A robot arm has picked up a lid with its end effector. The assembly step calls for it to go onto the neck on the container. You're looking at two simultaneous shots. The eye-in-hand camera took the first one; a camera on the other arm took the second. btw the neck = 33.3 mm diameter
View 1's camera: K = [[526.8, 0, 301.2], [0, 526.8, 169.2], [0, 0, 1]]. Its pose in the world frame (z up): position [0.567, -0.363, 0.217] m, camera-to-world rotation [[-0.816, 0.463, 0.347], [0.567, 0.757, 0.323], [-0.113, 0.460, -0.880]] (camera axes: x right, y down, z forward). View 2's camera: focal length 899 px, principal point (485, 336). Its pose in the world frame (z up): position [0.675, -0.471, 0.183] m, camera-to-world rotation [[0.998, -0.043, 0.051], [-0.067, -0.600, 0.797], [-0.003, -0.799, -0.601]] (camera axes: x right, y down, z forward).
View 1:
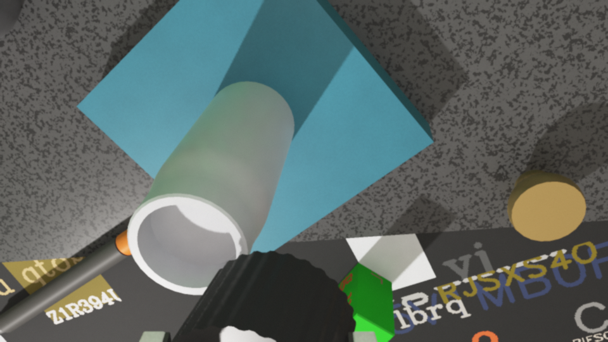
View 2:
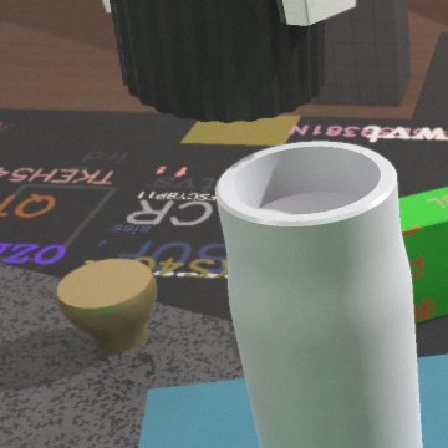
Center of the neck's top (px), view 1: (186, 248)
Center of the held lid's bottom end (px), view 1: (280, 314)
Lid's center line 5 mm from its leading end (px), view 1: (274, 328)
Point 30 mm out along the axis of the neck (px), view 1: (144, 329)
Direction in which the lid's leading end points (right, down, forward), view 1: [0.26, -0.43, 0.86]
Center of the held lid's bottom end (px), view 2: (226, 73)
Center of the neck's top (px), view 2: (306, 178)
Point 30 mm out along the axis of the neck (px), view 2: (284, 13)
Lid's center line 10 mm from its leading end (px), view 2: (222, 24)
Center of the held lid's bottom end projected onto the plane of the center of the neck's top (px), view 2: (235, 127)
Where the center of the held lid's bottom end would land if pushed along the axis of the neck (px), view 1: (286, 284)

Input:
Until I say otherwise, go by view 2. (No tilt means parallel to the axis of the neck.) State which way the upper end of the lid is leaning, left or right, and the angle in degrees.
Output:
Right, 5 degrees

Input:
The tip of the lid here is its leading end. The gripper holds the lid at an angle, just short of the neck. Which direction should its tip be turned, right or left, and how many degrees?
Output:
Right, 5 degrees

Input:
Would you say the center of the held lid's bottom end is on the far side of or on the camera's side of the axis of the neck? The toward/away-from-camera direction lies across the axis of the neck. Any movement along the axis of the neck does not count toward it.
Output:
Far side

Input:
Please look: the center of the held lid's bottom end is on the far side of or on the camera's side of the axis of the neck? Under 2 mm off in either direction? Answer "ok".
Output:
Far side

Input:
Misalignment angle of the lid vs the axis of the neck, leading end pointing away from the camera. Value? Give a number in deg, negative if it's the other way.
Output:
7

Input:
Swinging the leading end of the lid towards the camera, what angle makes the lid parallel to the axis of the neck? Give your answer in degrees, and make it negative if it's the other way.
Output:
7

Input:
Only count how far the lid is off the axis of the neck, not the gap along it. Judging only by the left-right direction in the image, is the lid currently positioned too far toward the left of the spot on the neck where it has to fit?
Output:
Yes

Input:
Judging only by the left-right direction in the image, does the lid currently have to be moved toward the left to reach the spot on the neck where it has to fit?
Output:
No
